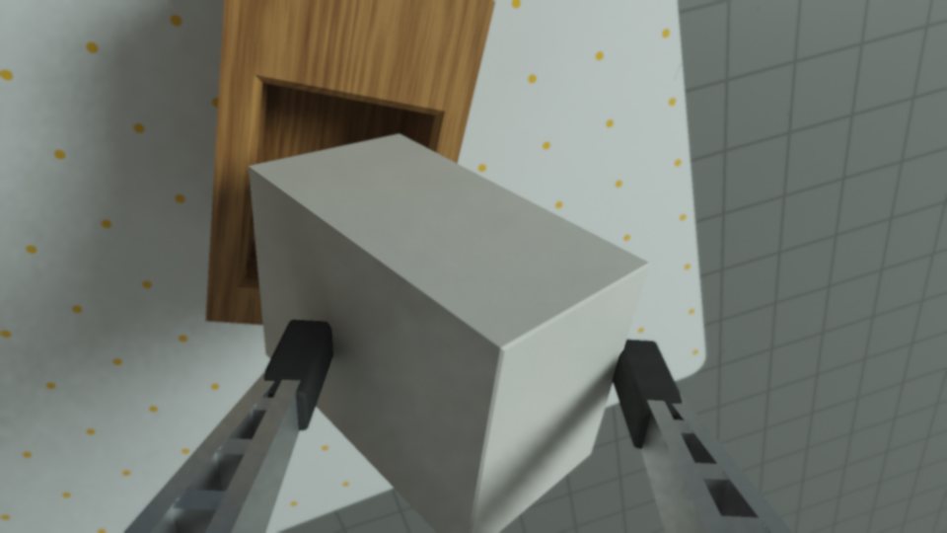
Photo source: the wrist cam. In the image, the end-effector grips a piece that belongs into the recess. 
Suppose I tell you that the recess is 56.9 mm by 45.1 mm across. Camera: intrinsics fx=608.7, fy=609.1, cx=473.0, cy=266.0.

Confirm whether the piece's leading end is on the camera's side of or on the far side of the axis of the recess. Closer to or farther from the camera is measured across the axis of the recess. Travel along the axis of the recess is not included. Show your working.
Leading end at (331, 243), recess at (337, 201)
Gap along the axis ≈ 15.1 mm
Pushed straight in, it lands at (329, 220)
Its miss has a component of 18.2 px away from the camera
Scale that way ≈ 3.28 px/mm
Offset = 18.2 / 3.28 = 5.5 mm
Answer: far side
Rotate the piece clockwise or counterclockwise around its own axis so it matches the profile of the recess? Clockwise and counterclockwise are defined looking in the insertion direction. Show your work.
Across its leading end, its midline runs from (258, 267) to (392, 223)
Matched to the recess, that would run from (258, 255) to (391, 234)
So it's rolled about 10° counterclockwise
Answer: clockwise
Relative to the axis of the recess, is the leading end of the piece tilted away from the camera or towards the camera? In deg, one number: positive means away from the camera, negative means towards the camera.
-7
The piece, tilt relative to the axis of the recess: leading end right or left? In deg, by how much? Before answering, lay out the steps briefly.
Leading end at (331, 243)
50 mm back along its center line: (461, 342)
If it were straight, that would be at (338, 358)
The difference has a component of 128.4 px right
At about 4.91 px/mm, that's 128.4 / 4.91 = 26.2 mm
Its tail end leans asin(26.2 / 50) = 32° that way, so its leading end points left
Answer: 32° left
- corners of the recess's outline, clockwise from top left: (262, 84), (436, 117), (398, 295), (244, 281)
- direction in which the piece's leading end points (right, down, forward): [-0.70, -0.45, 0.56]
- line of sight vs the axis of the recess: 22°
